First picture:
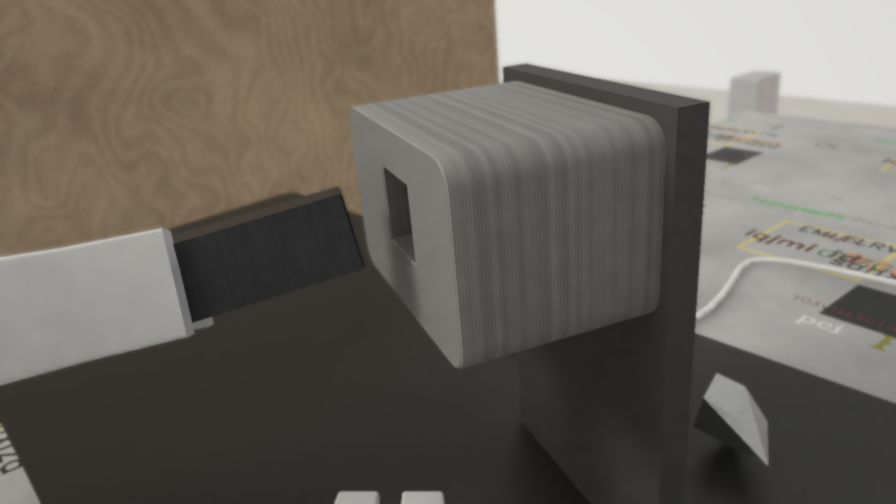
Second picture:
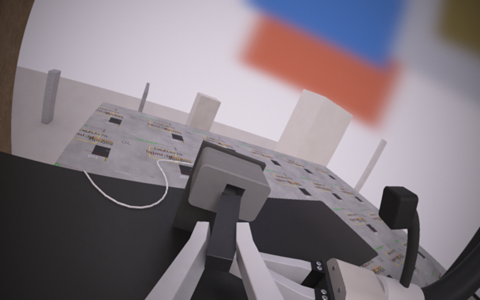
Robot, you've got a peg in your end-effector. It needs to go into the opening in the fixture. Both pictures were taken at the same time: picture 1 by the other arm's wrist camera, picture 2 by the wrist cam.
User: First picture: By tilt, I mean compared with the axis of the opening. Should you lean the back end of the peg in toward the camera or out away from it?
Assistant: toward
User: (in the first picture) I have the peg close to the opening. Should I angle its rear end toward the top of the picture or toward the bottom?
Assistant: Top
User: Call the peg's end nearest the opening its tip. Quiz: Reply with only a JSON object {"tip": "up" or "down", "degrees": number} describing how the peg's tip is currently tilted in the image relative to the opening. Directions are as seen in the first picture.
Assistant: {"tip": "up", "degrees": 5}
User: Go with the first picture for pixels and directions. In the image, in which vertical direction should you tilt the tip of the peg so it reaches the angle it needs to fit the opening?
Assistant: Down
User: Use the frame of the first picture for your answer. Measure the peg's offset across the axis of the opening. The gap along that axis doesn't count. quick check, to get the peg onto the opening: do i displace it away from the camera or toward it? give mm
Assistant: toward the camera, 2.8 mm
